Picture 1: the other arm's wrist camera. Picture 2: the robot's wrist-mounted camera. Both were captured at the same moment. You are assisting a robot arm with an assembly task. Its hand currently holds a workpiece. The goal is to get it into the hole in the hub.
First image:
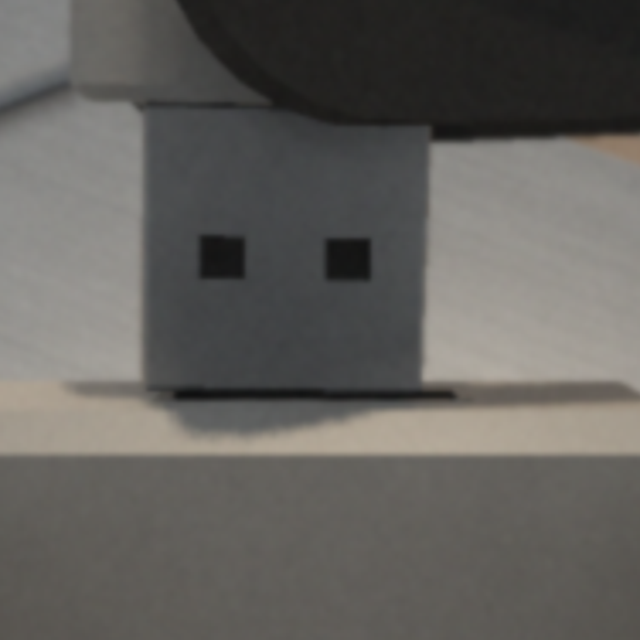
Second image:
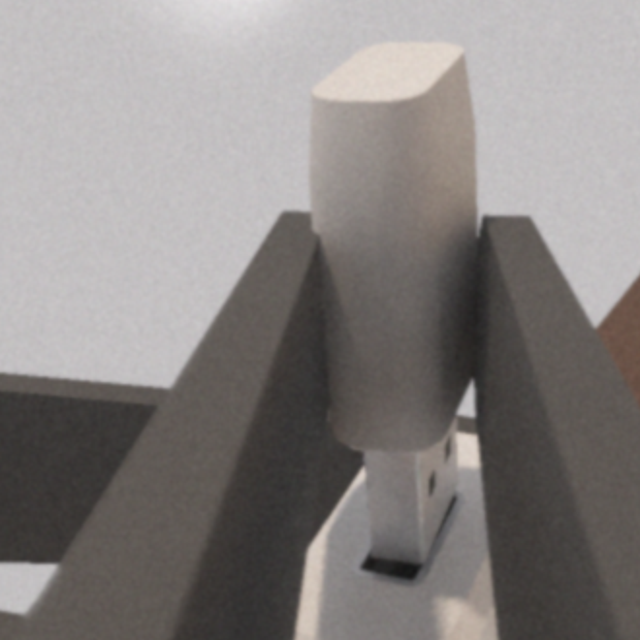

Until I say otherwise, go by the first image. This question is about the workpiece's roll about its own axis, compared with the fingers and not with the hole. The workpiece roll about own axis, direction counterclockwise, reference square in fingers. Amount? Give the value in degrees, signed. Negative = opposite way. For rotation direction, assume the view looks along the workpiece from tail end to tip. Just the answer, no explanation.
-16
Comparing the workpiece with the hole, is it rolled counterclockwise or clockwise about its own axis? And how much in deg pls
Counterclockwise, 3 deg
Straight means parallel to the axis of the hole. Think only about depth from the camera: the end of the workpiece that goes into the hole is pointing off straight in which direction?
Away from the camera
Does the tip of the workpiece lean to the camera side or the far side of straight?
It leans to the far side, by 2°.
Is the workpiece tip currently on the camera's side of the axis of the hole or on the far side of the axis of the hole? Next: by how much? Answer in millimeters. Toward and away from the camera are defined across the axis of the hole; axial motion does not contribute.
Far side, 0.1 mm
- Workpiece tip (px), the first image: [280, 387]
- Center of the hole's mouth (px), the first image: [315, 395]
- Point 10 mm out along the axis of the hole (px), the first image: [315, 160]
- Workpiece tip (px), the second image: [417, 518]
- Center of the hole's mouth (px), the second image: [410, 531]
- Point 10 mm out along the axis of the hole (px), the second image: [408, 429]
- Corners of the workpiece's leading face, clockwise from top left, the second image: [410, 476], [459, 482], [424, 566], [370, 558]
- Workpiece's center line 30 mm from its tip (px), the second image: [398, 186]
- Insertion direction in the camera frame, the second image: [0.03, 0.91, 0.42]
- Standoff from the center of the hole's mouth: 0.3 mm
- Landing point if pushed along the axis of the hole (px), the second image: [417, 521]
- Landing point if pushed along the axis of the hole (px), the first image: [280, 395]
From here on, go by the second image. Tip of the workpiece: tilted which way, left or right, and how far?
2° to the right
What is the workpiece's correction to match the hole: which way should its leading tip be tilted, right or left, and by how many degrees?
Left, 2 degrees
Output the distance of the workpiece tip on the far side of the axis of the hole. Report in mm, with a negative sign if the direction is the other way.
1.4
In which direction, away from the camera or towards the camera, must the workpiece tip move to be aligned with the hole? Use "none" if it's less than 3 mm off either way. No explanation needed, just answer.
none
